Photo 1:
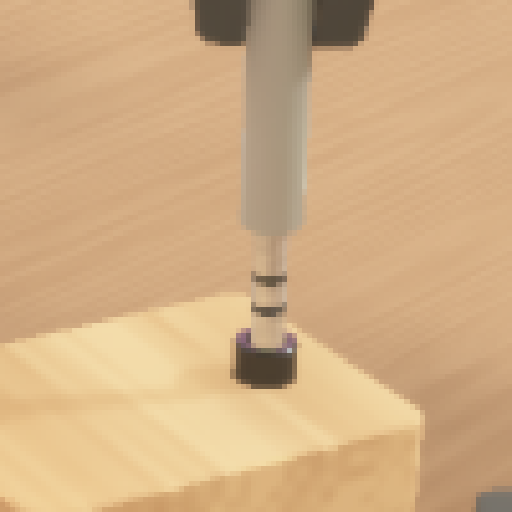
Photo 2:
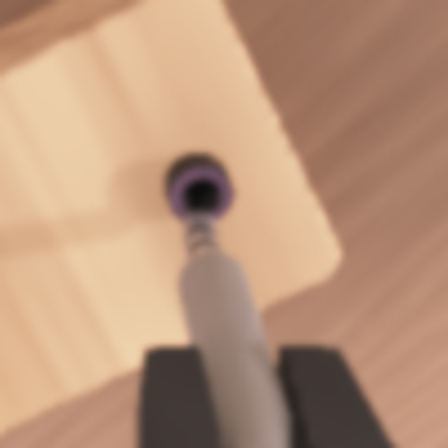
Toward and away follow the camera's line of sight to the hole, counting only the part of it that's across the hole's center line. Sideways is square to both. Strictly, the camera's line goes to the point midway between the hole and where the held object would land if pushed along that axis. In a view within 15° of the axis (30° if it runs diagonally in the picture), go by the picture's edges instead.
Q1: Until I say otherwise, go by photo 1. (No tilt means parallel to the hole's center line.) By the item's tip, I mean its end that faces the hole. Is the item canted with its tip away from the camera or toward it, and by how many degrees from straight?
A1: Tip away from the camera, 2°
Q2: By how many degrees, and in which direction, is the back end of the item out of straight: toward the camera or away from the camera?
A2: 2°, toward the camera
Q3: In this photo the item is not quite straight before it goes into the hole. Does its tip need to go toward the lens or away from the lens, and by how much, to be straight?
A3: Toward the lens, 2°
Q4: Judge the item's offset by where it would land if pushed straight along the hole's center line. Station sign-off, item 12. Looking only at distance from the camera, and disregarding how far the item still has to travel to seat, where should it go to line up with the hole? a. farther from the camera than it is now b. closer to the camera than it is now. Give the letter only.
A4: a
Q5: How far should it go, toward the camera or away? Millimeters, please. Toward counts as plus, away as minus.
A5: -2.9 mm
